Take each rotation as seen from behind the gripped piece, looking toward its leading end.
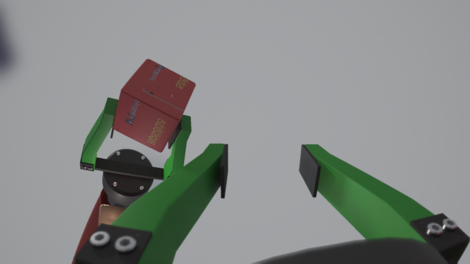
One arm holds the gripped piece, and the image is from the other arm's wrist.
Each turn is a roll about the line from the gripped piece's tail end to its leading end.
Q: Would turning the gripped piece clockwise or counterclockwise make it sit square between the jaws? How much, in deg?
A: clockwise, 19 degrees
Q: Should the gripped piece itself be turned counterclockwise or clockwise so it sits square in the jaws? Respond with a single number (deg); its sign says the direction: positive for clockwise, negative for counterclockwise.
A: 19
